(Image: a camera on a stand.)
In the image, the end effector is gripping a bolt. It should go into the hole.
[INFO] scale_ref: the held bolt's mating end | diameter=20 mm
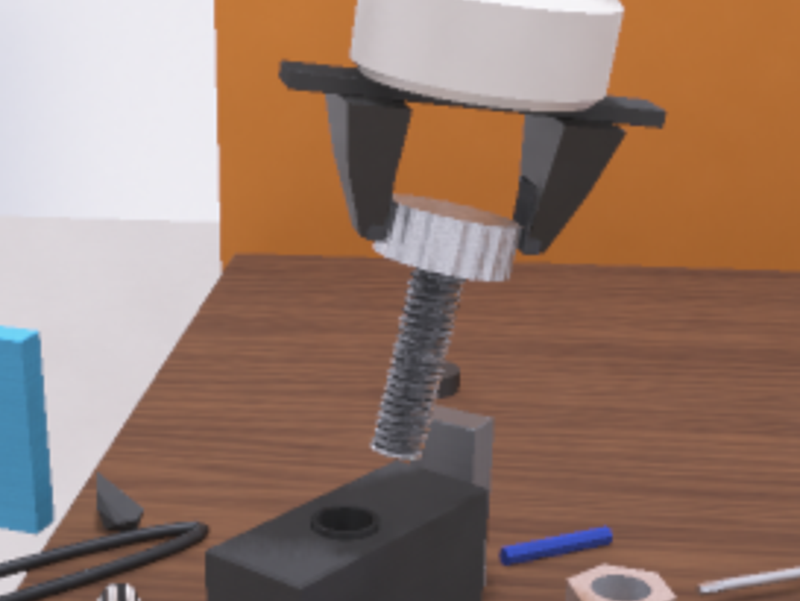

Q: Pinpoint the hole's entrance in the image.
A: [345, 519]

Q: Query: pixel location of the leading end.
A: [396, 451]

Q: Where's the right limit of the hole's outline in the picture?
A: [373, 519]

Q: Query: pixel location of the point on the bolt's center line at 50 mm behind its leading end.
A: [428, 317]

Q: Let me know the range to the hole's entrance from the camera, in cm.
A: 57.6 cm

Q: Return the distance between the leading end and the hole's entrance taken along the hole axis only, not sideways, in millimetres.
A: 24.8 mm

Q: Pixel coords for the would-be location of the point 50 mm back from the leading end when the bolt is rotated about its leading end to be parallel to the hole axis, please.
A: [399, 317]

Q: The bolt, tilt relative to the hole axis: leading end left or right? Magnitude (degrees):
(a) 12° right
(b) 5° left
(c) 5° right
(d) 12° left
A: d

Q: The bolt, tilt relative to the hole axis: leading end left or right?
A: left

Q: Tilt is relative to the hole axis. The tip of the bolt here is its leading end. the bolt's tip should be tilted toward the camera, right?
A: no

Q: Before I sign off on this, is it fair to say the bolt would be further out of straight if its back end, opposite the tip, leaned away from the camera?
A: Yes

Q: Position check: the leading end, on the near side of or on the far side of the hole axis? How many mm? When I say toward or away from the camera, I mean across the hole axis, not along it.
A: Unclear from this view: probably between 3.0 mm to the near side and 8.0 mm to the far side. A closer look or another angle would help.
